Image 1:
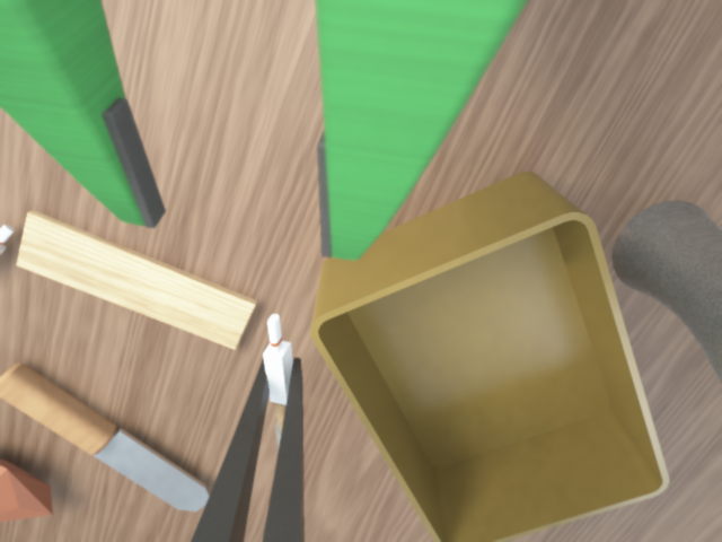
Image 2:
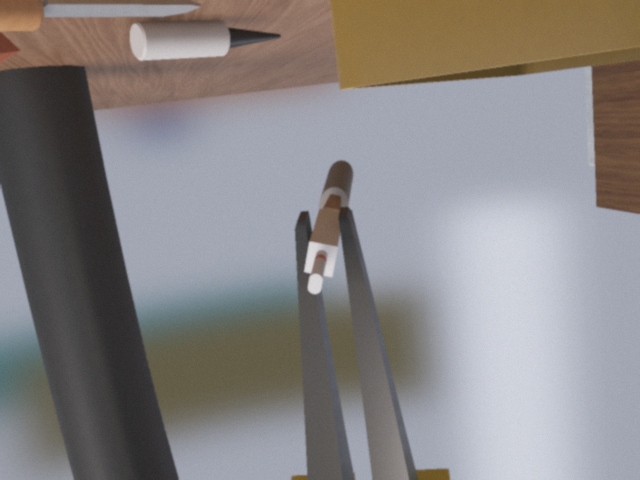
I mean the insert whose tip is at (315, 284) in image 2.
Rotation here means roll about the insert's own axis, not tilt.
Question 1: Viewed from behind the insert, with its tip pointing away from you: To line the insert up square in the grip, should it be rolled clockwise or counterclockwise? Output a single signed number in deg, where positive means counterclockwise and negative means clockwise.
-17

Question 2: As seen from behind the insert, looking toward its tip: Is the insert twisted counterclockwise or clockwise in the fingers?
Counterclockwise

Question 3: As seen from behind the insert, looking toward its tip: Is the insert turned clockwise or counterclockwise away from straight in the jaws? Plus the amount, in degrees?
17 degrees counterclockwise

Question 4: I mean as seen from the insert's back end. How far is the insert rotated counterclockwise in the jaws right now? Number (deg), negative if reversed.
17
